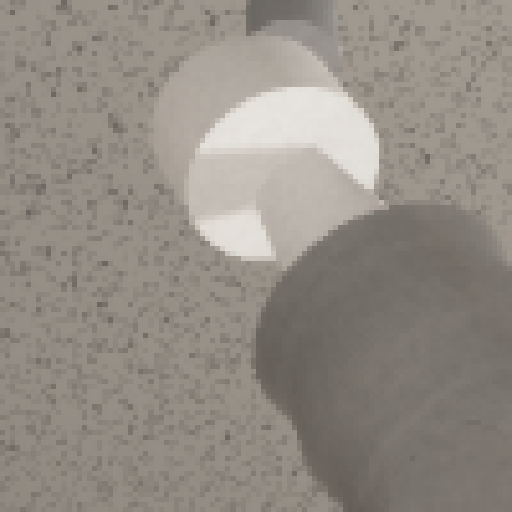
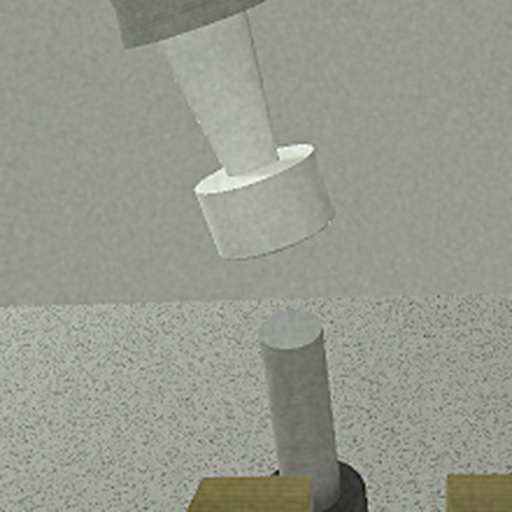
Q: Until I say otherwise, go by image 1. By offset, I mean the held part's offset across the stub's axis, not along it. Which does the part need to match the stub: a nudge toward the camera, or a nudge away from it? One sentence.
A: It needs a nudge away from the camera.
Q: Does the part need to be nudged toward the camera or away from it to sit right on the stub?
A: Away from it
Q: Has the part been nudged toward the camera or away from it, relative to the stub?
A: Toward it
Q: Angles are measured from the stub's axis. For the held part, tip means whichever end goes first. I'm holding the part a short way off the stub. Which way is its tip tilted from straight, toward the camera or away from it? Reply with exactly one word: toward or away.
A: toward
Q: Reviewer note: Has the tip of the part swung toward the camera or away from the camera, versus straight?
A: The tip has swung 3° toward the camera.
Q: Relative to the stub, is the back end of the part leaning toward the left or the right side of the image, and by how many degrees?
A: Toward the right side, 21 degrees
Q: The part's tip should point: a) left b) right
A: b
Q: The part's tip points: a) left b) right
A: a
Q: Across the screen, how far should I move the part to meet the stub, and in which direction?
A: 4.0 mm to the right
